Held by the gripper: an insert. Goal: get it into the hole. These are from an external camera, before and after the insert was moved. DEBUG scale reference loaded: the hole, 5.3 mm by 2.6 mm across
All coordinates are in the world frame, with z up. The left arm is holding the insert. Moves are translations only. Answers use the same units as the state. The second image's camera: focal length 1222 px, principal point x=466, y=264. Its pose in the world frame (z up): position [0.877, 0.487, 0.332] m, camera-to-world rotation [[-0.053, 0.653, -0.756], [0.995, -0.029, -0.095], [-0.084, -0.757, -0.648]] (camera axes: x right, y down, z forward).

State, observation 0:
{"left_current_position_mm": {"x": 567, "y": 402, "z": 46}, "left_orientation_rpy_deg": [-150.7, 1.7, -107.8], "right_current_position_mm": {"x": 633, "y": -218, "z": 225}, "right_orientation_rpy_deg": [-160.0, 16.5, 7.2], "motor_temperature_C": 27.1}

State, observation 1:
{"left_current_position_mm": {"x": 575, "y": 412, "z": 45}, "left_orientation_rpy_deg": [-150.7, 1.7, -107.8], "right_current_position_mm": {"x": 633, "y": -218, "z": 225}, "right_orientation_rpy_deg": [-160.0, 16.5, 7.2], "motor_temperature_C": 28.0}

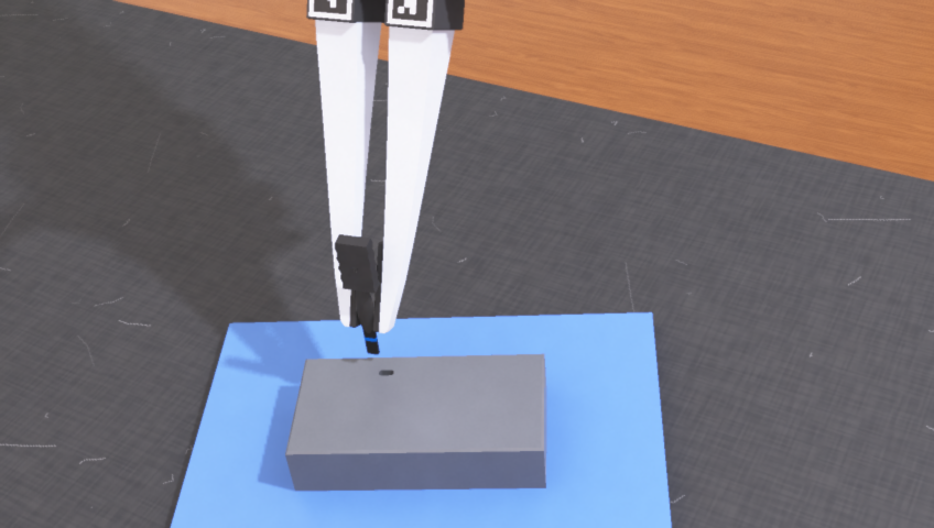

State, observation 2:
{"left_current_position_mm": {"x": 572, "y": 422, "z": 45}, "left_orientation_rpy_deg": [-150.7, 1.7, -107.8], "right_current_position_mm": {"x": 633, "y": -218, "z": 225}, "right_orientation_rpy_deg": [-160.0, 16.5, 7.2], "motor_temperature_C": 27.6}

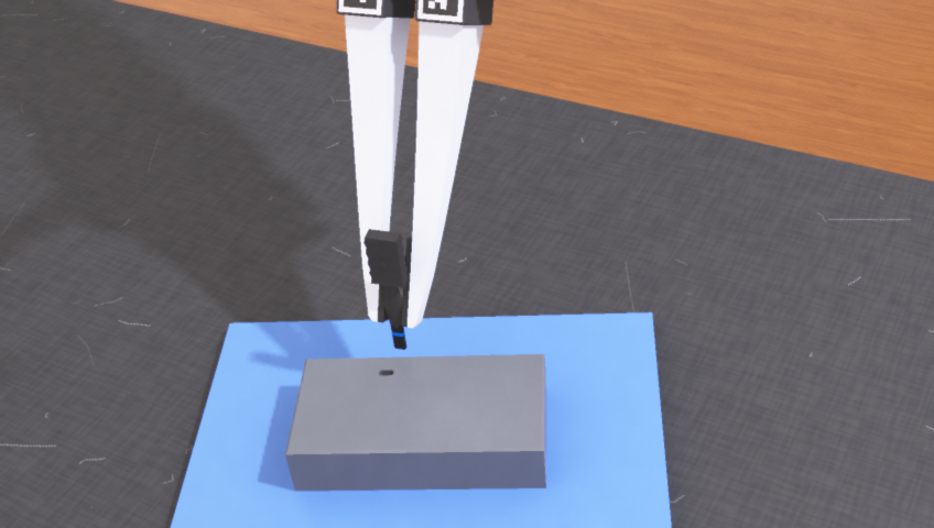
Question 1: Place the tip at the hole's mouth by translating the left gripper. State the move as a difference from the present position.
{"x": 8, "y": -5, "z": -4}
